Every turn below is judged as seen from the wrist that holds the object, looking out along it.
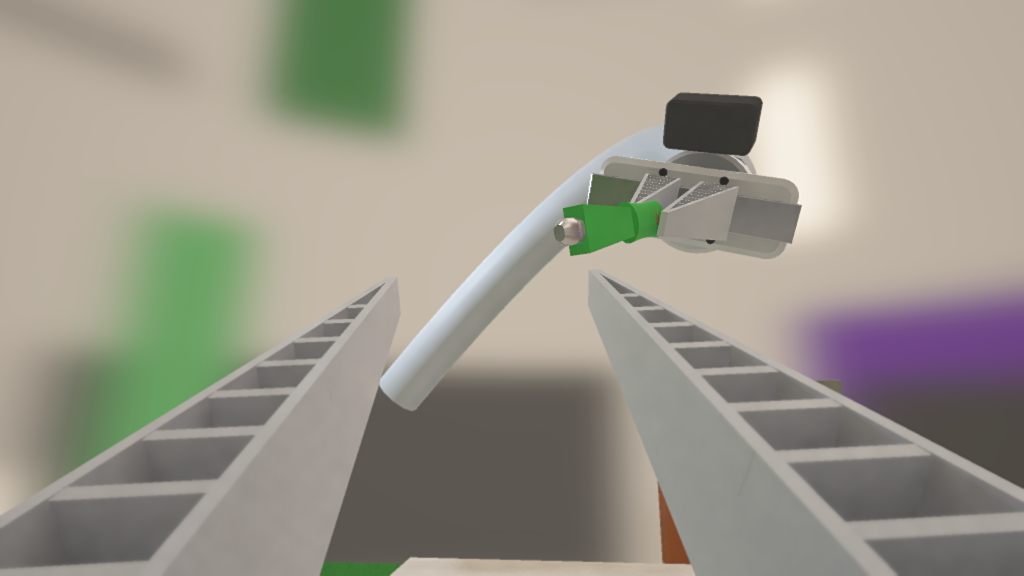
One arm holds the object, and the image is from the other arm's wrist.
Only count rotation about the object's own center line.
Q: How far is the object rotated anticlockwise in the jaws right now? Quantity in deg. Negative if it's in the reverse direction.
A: -20
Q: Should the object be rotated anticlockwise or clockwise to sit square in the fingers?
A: anticlockwise
